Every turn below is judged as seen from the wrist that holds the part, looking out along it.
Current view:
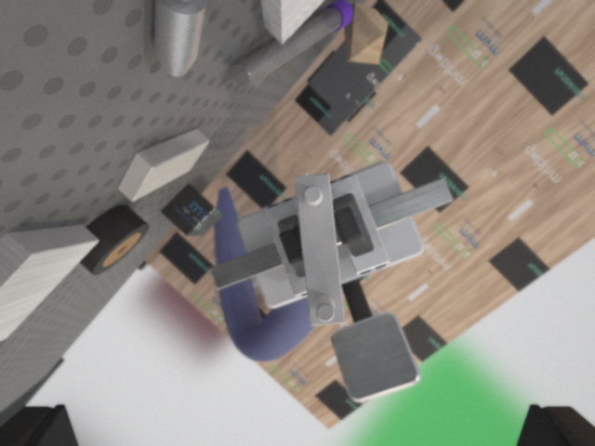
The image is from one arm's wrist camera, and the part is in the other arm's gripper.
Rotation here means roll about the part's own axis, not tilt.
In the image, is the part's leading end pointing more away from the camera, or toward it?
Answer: toward
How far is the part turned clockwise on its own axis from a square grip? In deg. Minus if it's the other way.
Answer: -15
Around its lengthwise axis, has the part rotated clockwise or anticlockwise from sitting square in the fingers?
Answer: anticlockwise
